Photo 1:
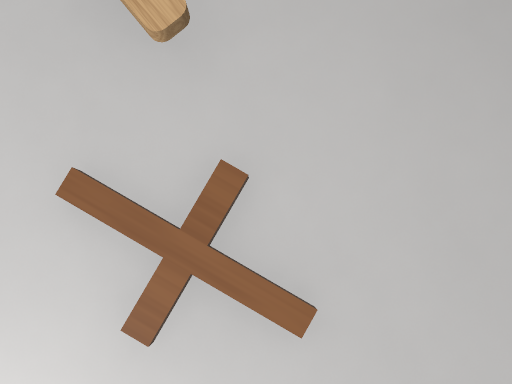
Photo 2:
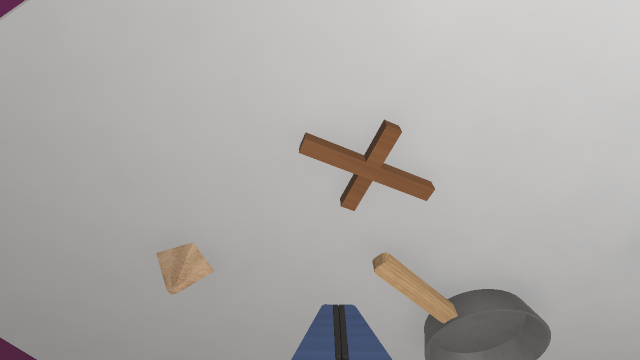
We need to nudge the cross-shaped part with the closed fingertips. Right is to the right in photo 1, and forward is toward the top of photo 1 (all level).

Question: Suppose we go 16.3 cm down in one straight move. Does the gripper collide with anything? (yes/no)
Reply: no
